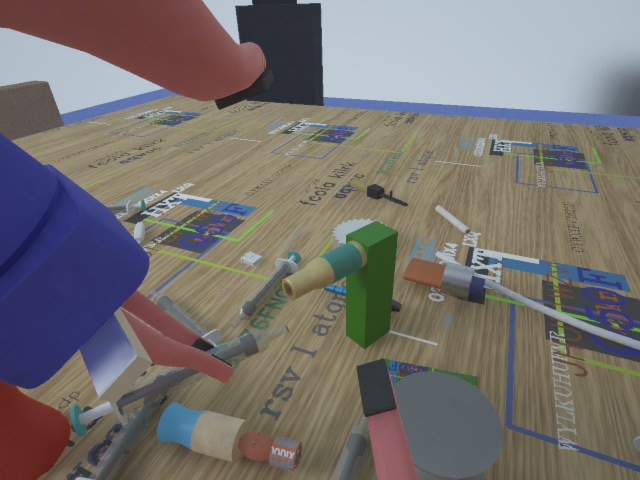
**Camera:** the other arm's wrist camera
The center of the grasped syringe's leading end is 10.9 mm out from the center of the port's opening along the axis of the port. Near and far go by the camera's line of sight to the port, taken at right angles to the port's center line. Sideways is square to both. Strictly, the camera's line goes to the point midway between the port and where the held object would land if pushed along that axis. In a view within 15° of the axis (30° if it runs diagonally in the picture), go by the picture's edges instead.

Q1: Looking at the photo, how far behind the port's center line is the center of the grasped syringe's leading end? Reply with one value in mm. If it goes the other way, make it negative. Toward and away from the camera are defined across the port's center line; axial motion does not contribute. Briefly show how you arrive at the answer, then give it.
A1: Leading end at [287, 328], port at [288, 289]
Gap along the axis ≈ 10.9 mm
Pushed straight in, it lands at [303, 318]
Its miss has a component of 0.1 px toward the viewer
Scale that way ≈ 0.8 px/mm
Offset = 0.1 / 0.8 = 0.1 mm
So: -0.1
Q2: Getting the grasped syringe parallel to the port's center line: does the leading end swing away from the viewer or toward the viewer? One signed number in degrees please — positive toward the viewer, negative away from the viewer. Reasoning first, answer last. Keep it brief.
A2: If it were straight, the grasped syringe would be seen about 68° from end-on
It's seen about 77° from end-on
Its tail end leans 77 - 68 = 9° away from the viewer, so its leading end points toward the viewer
So: -9
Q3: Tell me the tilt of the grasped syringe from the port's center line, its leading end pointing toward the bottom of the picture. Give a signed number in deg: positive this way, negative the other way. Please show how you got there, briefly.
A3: Leading end at [287, 328]
50 mm back along its center line: [190, 370]
If it were straight, that would be at [196, 381]
The difference has a component of 11.9 px toward the top of the picture
At about 2.2 px/mm, that's 11.9 / 2.2 = 5.4 mm
Its tail end leans asin(5.4 / 50) = 6° that way, so its leading end points toward the bottom of the picture
So: +6
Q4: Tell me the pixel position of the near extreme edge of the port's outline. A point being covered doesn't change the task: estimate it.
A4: [291, 288]
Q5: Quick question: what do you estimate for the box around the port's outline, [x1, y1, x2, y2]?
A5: [283, 283, 292, 296]
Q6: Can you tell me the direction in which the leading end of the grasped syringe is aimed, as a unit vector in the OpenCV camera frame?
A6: [0.87, -0.31, 0.39]
